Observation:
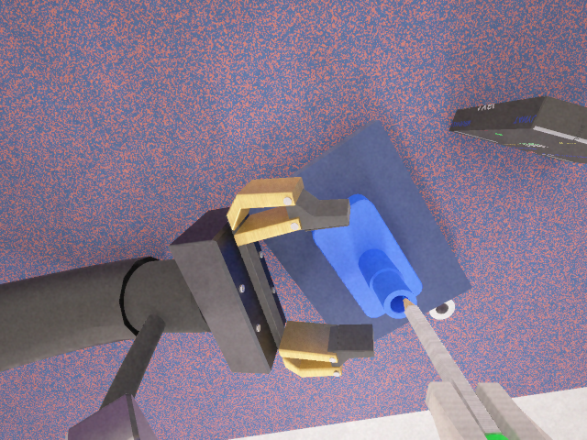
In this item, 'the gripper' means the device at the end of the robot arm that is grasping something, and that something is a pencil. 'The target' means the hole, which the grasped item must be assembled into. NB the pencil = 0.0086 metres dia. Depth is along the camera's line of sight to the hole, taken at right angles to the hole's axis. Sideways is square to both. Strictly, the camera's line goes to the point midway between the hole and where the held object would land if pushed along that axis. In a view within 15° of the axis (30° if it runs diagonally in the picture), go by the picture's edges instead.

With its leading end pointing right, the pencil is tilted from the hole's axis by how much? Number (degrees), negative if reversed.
2
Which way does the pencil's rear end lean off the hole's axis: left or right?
Left
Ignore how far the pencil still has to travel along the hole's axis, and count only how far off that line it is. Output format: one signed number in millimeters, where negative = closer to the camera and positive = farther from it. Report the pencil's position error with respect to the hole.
-5.5
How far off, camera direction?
5.5 mm too close to the camera.
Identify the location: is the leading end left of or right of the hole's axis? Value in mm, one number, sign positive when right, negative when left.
3.9
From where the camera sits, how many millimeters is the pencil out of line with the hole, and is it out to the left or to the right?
3.9 mm, to the right
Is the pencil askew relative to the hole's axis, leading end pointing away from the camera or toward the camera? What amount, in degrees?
4° away
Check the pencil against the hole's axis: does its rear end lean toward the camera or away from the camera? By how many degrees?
4° toward
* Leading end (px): (403, 296)
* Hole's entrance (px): (400, 304)
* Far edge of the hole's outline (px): (405, 311)
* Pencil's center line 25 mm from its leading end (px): (419, 323)
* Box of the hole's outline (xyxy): [390, 295, 410, 312]
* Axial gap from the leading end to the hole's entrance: 2.5 mm
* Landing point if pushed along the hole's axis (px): (401, 294)
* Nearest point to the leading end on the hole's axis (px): (401, 306)
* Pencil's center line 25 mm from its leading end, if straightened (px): (422, 324)
